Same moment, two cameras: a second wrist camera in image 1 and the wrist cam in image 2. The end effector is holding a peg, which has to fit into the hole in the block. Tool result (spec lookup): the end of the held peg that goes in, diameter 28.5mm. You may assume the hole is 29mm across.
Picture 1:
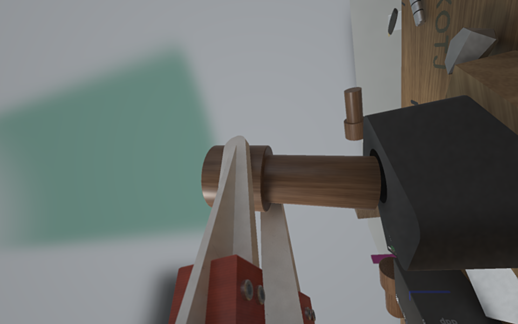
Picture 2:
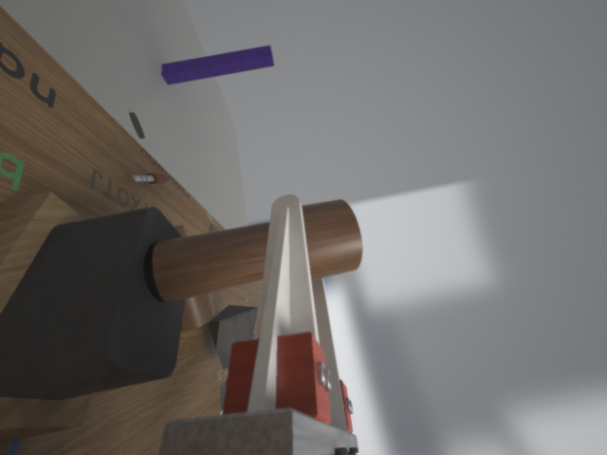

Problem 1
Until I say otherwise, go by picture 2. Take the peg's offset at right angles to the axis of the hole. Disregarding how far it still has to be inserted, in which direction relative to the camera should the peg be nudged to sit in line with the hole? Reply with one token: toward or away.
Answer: away
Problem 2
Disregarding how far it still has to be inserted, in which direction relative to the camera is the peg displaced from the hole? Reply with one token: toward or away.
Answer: toward
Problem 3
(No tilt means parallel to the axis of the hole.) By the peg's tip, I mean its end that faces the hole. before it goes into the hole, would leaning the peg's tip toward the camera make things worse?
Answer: yes
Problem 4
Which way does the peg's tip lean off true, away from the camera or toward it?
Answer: Toward
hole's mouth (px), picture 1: [377, 175]
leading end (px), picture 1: [372, 182]
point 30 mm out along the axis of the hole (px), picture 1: [319, 183]
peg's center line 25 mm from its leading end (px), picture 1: [323, 180]
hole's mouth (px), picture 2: [163, 271]
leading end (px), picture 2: [165, 271]
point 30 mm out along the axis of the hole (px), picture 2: [225, 258]
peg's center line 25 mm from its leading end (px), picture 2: [221, 260]
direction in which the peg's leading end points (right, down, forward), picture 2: [-0.96, 0.18, -0.22]
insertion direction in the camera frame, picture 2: [-0.98, 0.19, -0.03]
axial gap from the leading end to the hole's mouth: 2.9 mm
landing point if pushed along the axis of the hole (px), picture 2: [159, 272]
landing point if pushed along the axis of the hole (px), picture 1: [378, 181]
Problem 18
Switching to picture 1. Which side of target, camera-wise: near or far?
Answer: Far.
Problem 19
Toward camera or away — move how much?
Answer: 0.8 mm toward the camera.
